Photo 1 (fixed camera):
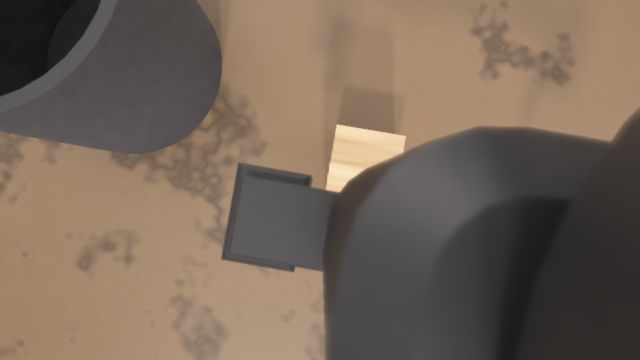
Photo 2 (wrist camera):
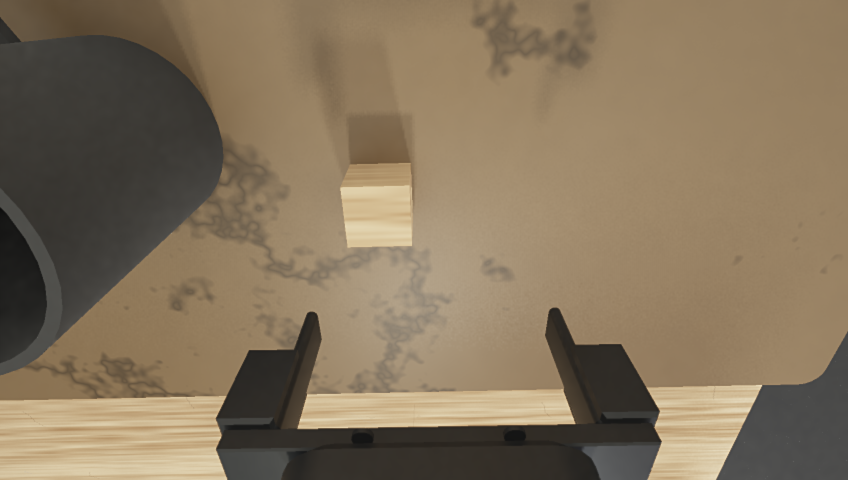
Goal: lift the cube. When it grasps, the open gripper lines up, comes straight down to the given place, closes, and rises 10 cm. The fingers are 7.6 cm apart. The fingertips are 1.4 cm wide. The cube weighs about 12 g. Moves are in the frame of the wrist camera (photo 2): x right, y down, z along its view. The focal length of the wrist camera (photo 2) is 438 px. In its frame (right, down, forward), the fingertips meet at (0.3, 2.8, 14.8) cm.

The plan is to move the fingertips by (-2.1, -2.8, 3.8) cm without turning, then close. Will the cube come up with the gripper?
Yes

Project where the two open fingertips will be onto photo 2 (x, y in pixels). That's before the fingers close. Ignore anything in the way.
(291, 242) and (470, 239)

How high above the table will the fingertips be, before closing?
2.4 cm
